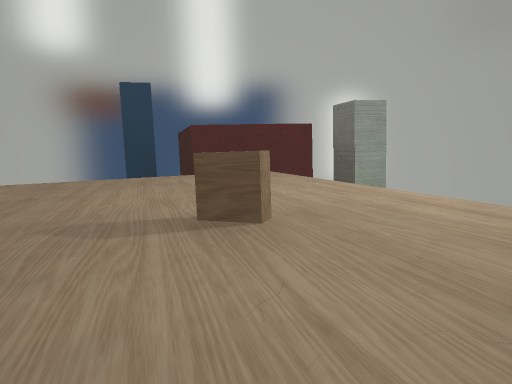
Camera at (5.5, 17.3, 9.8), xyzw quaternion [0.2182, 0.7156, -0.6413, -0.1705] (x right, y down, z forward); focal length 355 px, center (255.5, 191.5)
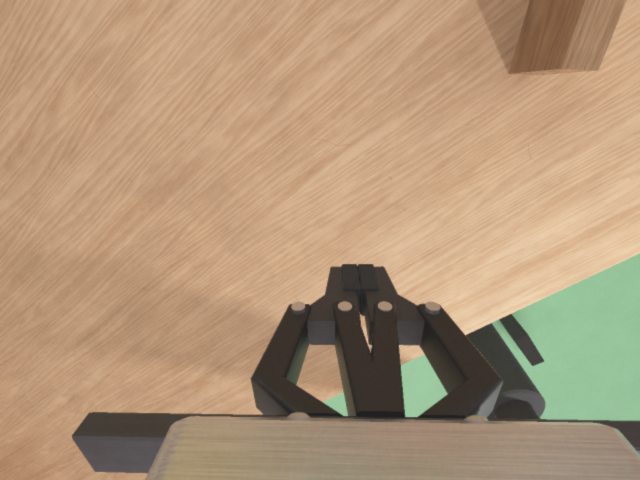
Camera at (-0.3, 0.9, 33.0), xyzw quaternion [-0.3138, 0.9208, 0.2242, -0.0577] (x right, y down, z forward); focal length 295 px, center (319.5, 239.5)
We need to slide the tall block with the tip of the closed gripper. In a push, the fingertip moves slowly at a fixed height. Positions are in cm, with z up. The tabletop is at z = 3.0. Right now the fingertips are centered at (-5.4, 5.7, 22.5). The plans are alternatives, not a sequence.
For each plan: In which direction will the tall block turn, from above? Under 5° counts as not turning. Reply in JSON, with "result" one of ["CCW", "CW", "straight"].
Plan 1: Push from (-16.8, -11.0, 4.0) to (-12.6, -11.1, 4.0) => {"result": "CW"}
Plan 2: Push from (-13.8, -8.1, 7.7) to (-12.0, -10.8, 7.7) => {"result": "straight"}
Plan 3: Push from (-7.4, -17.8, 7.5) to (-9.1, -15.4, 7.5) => {"result": "straight"}
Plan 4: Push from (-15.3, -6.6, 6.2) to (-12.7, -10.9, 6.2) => {"result": "straight"}
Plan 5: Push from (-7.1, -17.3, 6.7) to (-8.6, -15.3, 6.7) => {"result": "straight"}
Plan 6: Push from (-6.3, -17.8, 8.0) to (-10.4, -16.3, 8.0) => {"result": "CW"}
